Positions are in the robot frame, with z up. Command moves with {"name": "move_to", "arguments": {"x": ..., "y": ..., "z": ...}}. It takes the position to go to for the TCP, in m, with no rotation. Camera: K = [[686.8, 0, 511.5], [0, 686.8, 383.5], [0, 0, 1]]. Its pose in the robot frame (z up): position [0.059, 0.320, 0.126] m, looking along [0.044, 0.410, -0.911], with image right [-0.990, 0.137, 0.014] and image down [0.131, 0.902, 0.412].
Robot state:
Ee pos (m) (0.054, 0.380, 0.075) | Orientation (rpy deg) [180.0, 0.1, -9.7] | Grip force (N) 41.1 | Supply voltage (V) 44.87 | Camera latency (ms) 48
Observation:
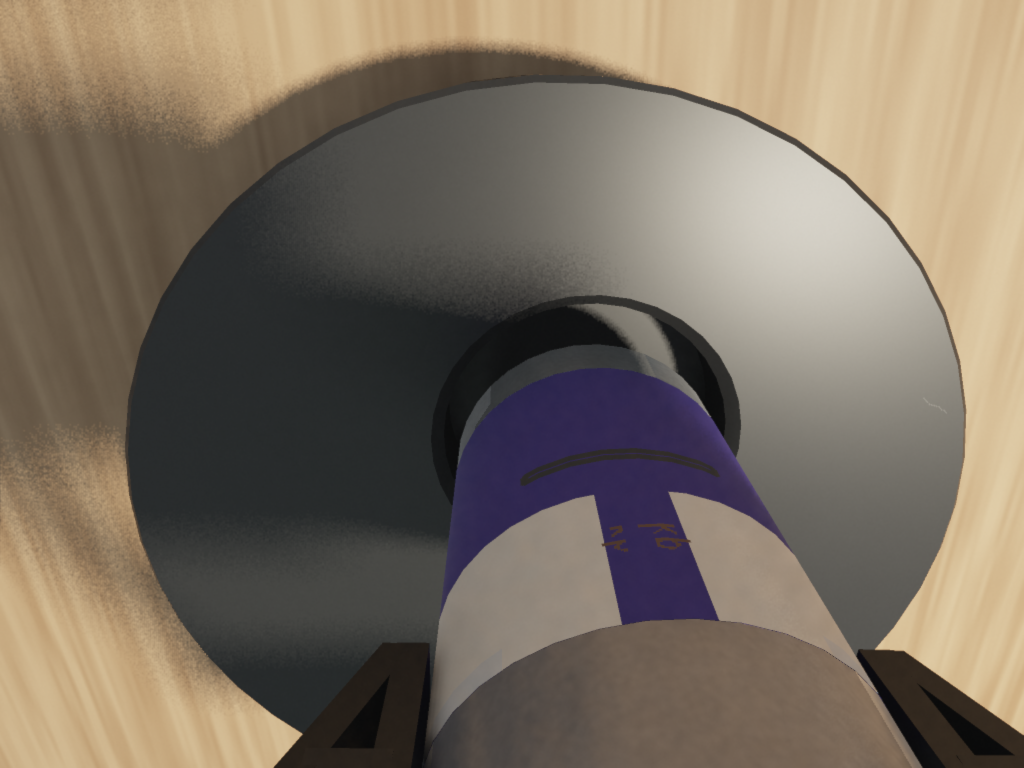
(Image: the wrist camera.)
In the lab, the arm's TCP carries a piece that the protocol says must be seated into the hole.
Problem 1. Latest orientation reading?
[180.0, 0.1, -9.7]

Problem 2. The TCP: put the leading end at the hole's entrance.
{"name": "move_to", "arguments": {"x": 0.054, "y": 0.377, "z": 0.075}}

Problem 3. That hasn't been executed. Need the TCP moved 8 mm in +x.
{"name": "move_to", "arguments": {"x": 0.062, "y": 0.380, "z": 0.075}}
